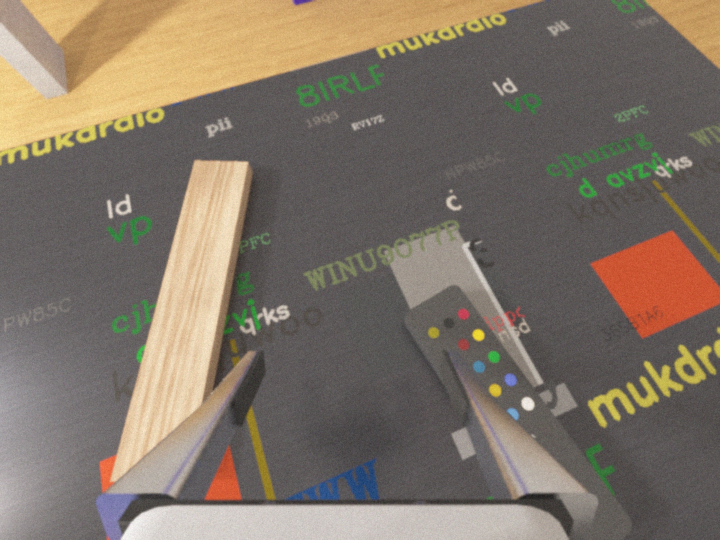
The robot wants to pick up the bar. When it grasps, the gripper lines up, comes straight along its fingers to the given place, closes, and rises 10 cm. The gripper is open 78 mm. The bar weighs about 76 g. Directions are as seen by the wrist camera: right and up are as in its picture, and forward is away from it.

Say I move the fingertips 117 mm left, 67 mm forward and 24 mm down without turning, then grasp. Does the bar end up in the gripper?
Yes.

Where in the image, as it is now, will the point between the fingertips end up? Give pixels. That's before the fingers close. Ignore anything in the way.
[173, 370]

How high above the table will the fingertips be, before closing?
11 mm

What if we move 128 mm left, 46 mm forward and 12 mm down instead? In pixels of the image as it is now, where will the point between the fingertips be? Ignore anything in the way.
[133, 359]

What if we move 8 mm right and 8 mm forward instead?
[369, 356]

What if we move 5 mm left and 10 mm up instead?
[341, 337]

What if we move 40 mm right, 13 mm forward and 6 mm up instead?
[436, 341]

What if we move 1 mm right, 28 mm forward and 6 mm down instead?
[356, 357]

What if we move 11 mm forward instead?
[353, 354]

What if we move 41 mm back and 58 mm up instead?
[349, 216]

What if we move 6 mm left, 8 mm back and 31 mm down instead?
[338, 438]
